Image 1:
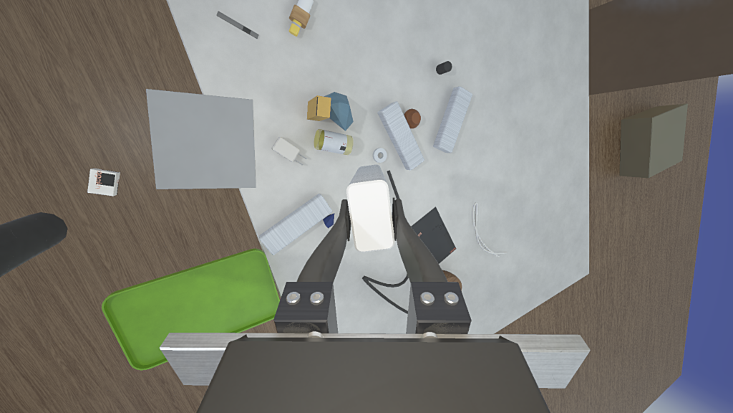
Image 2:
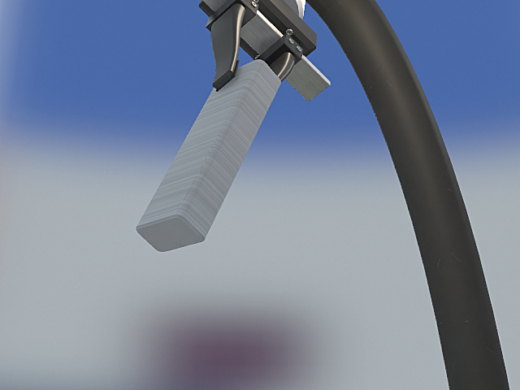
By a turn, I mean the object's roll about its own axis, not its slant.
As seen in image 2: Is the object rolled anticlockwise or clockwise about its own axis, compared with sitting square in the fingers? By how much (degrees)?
7 degrees clockwise
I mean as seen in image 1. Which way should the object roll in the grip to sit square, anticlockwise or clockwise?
Clockwise
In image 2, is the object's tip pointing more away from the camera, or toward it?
Toward
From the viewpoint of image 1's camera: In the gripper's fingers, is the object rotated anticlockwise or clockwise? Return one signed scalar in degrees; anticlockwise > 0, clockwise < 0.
+7
